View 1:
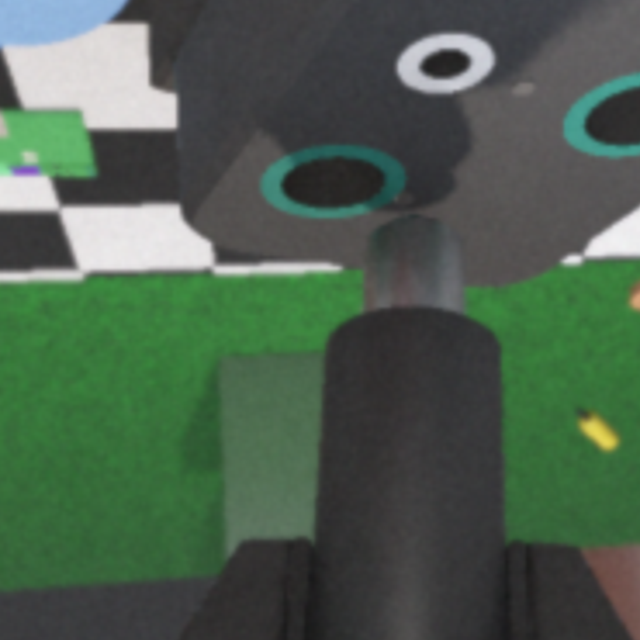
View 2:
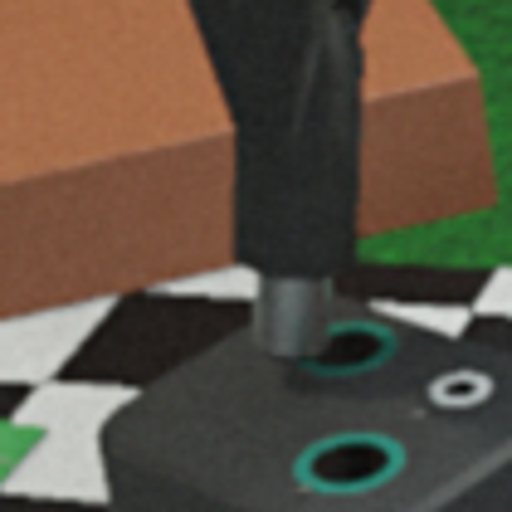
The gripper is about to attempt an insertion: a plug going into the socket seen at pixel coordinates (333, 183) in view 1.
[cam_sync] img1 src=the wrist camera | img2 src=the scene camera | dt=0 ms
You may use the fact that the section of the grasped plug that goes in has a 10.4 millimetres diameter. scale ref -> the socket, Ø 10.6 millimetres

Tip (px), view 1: (415, 236)
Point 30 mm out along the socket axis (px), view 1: (357, 472)
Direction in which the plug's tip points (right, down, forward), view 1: [0.01, -0.88, 0.47]
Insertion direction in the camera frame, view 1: [-0.10, -0.94, 0.32]
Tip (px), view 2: (290, 351)
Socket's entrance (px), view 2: (346, 348)
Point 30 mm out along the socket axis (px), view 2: (313, 150)
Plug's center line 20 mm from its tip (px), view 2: (295, 212)
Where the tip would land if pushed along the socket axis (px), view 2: (295, 377)
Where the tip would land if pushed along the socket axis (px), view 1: (411, 202)
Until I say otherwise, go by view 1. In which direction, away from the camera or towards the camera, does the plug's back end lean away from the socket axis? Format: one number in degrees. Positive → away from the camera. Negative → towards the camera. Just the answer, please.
-9
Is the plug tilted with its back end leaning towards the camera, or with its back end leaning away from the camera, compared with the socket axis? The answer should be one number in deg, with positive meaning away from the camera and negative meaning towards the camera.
-9
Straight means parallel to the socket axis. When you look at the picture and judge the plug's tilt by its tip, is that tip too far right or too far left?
The tip is too far right.
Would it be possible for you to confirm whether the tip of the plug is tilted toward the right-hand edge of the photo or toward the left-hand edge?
It is tilted toward the right-hand edge.
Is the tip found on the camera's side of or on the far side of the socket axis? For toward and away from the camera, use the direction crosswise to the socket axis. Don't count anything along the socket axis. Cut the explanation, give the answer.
Far side
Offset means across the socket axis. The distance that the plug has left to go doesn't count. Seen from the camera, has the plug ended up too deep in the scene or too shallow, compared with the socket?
Too deep
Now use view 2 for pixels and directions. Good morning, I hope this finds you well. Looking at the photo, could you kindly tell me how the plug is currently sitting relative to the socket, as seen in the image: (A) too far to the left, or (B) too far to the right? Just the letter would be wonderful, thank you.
A
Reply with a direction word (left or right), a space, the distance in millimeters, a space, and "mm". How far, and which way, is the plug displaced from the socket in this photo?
left 7.6 mm
